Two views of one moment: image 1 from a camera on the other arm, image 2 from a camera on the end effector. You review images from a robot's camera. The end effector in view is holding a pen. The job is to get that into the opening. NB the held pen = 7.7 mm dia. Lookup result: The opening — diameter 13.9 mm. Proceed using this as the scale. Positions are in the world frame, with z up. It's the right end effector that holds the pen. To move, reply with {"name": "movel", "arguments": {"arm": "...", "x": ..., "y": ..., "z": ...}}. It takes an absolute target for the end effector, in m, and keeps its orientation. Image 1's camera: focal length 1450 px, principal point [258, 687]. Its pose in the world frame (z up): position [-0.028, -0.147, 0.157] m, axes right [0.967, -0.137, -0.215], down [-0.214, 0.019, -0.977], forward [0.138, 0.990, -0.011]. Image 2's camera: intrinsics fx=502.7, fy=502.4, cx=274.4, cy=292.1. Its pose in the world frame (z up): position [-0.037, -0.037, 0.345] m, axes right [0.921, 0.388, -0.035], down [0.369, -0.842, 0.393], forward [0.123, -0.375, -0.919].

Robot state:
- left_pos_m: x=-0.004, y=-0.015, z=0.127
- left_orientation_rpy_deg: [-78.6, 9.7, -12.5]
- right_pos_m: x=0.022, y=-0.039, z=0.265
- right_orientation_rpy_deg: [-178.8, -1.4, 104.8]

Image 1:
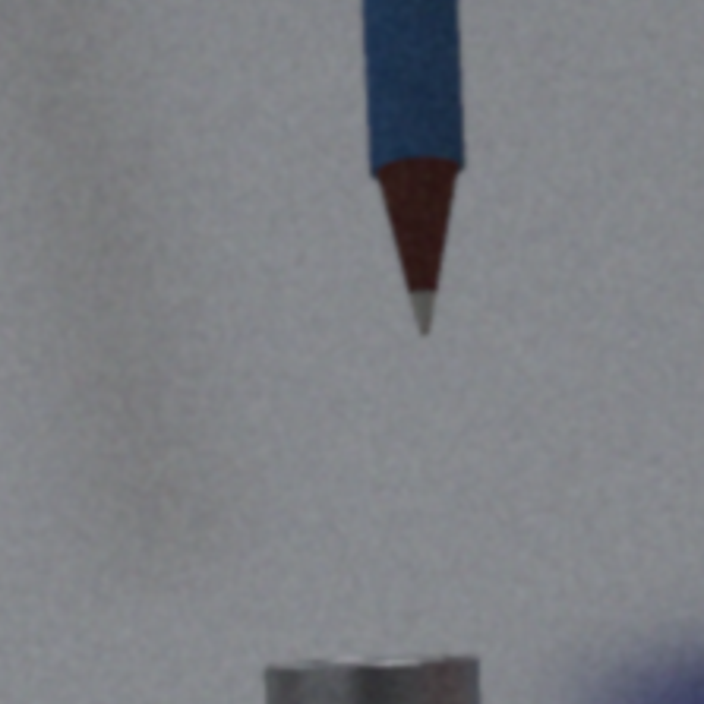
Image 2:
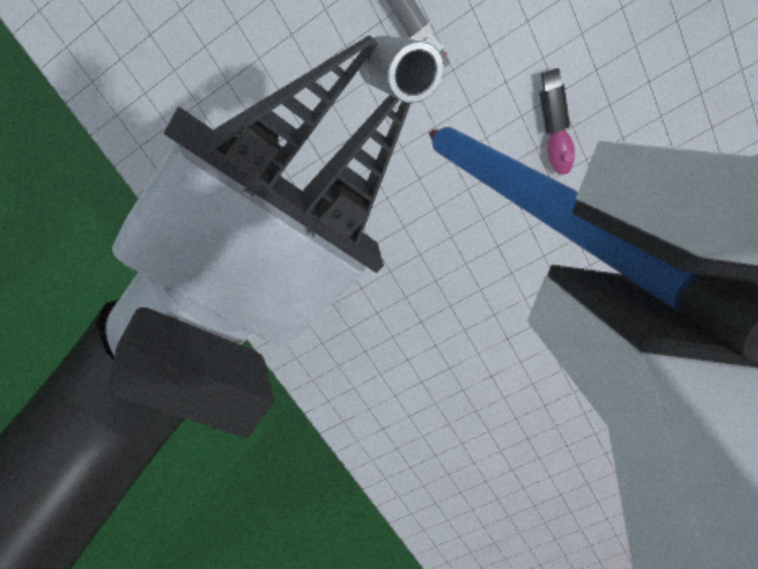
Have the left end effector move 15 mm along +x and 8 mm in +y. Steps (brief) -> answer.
Now at x=-0.004, y=-0.015, z=0.127
Move by x=0.015, y=0.008, z=0.000
x: -0.004 + 0.015 = 0.011
y: -0.015 + 0.008 = -0.007
z: 0.127 + 0.000 = 0.127
So: {"name": "movel", "arguments": {"arm": "left", "x": 0.011, "y": -0.007, "z": 0.127}}
